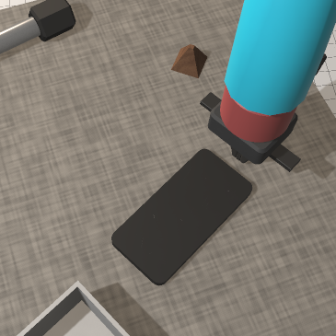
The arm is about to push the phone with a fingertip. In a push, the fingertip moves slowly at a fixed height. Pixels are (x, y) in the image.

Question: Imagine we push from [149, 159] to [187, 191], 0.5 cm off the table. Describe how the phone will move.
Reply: It slides, and turns clockwise by about 15° (seen from above).
